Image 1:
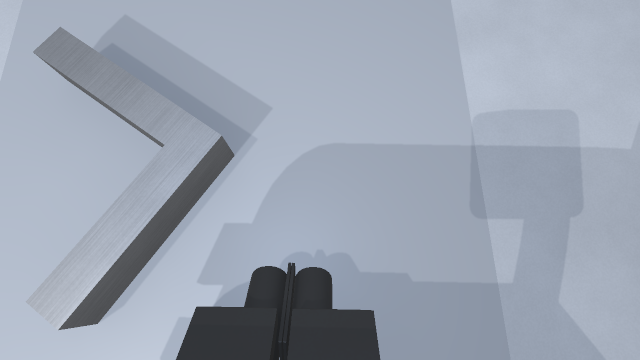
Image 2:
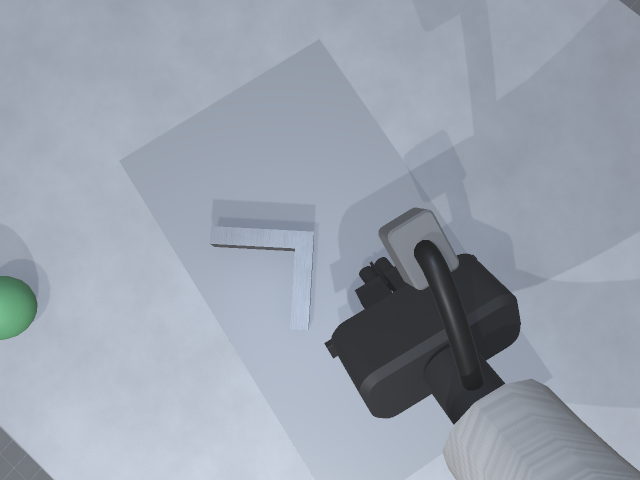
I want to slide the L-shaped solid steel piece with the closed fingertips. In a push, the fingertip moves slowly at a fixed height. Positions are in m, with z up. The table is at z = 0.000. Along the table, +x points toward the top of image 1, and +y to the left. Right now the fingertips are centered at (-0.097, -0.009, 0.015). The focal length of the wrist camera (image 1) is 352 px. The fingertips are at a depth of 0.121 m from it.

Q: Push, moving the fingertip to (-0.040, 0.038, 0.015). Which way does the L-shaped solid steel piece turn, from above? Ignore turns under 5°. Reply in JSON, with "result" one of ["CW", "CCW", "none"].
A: {"result": "CCW"}
